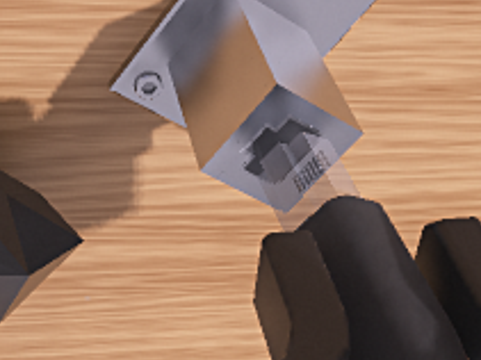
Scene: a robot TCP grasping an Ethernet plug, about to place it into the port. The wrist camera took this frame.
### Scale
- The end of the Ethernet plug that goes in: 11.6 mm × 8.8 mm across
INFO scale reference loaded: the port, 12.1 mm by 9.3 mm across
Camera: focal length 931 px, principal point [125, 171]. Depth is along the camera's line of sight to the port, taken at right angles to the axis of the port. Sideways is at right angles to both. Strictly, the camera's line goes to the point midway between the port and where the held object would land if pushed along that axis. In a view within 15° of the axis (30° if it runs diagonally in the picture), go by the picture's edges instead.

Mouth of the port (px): [281, 152]
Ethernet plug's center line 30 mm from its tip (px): [372, 306]
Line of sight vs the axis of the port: 40.7°
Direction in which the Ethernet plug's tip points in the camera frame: [-0.28, -0.74, 0.61]
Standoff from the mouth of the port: 1.4 mm
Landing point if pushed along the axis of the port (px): [290, 153]
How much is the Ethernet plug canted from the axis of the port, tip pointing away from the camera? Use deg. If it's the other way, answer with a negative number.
-14.5
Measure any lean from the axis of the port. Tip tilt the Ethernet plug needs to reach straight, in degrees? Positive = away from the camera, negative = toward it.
+14.5°
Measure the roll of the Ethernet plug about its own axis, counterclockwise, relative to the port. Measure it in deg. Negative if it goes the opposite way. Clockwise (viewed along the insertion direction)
2.5
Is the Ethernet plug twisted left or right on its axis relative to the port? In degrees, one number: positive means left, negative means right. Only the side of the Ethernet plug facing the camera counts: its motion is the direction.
2.5
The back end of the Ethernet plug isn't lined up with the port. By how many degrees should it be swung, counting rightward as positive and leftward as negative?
-3.8°
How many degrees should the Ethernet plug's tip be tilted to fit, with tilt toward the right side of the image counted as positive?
3.8°
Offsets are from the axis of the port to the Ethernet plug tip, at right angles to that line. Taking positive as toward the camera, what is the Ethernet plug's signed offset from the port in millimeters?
-0.9 mm
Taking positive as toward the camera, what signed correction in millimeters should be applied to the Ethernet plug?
+0.9 mm
